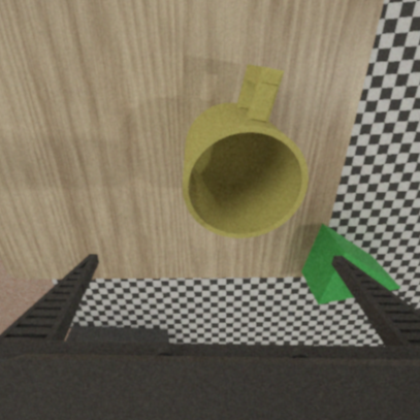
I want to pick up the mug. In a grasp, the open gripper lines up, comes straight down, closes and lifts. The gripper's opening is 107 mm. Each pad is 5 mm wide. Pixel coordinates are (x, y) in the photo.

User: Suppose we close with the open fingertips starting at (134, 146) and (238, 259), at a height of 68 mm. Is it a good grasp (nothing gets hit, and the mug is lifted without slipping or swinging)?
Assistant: No.
